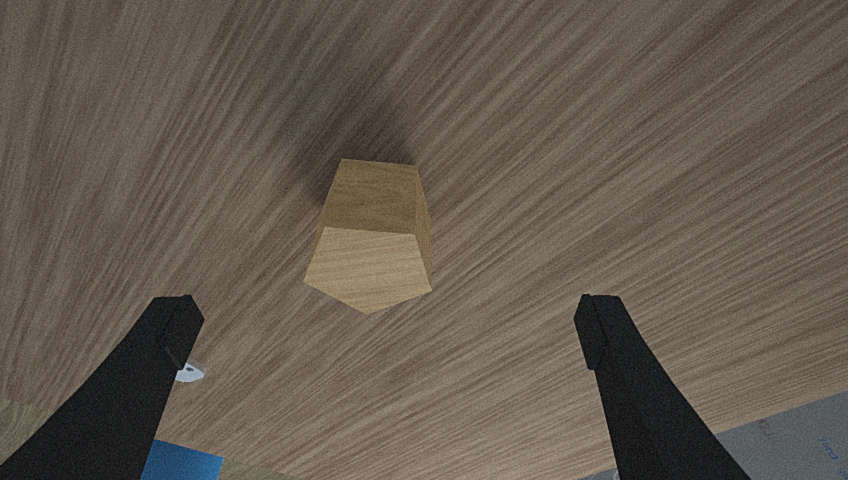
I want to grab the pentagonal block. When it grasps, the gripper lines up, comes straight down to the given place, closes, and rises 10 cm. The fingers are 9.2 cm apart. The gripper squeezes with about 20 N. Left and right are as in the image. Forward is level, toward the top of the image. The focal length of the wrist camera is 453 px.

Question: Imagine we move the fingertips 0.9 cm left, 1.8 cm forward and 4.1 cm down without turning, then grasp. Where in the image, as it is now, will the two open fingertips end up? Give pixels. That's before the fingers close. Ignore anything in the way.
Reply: (198, 151) and (524, 149)

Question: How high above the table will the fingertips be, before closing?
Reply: 1.8 cm

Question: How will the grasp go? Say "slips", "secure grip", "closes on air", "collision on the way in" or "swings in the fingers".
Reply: closes on air

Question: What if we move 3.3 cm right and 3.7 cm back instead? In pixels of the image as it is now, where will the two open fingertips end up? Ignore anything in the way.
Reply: (351, 383) and (659, 383)

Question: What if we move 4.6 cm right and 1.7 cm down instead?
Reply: (390, 256) and (731, 255)

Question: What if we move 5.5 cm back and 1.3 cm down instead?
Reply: (266, 373) and (531, 373)

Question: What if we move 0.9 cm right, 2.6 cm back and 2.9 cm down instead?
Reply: (286, 286) and (565, 285)
